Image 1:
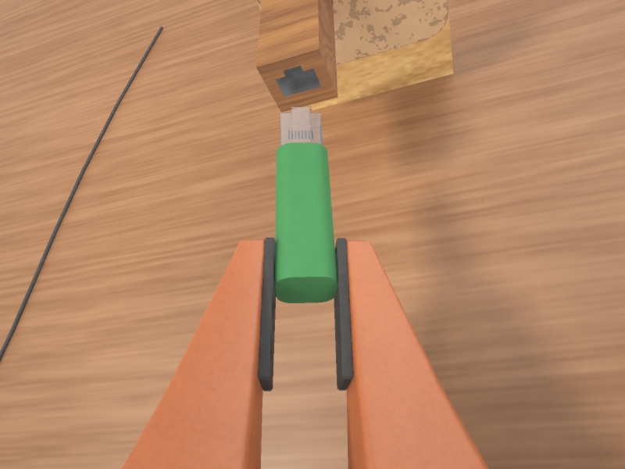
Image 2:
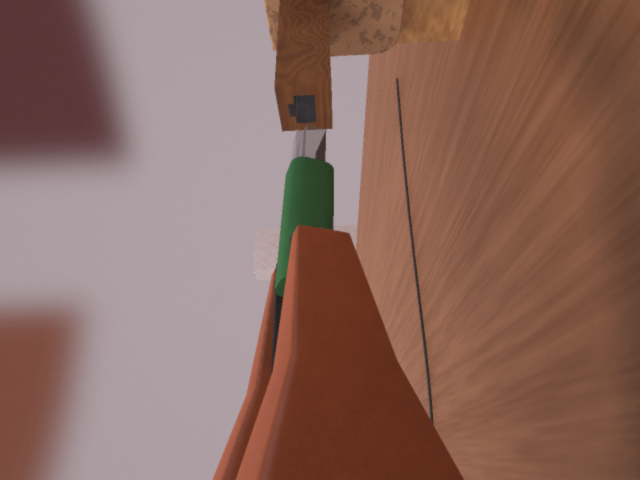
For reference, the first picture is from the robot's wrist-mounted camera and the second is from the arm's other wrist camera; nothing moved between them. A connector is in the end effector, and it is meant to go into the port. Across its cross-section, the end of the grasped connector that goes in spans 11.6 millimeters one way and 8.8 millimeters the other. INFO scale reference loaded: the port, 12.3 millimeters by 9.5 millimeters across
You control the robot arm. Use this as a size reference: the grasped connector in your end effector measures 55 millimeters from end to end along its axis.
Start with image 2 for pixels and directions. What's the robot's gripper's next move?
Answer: Tilt the connector's back end 3° right and 2° away from the camera, pivoting on its tip. Turn it 21° counterclockwise, as seen from its back end. Move the connector 2.0 mm left. Then guide it straight in.
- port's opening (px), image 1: (298, 83)
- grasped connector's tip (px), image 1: (300, 121)
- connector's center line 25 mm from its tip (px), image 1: (302, 187)
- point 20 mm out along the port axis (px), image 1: (298, 132)
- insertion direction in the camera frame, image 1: [-0.02, -0.87, 0.49]
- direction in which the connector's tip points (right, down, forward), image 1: [-0.05, -0.84, 0.54]
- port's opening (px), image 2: (305, 109)
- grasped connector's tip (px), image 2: (311, 138)
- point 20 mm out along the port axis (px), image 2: (305, 152)
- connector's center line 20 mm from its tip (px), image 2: (308, 185)
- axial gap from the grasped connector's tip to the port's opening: 13.9 mm
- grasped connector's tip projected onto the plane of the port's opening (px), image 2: (311, 109)
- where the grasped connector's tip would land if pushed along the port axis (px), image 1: (300, 88)
